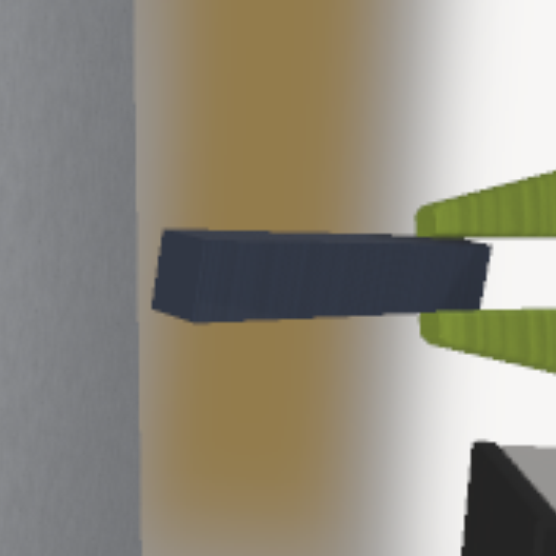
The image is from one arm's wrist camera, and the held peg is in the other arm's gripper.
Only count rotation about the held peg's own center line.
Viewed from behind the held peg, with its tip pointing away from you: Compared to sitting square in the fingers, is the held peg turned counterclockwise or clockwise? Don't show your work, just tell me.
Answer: counterclockwise
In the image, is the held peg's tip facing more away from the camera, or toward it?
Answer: toward
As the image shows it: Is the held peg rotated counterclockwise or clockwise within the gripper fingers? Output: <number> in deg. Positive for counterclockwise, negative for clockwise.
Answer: -15
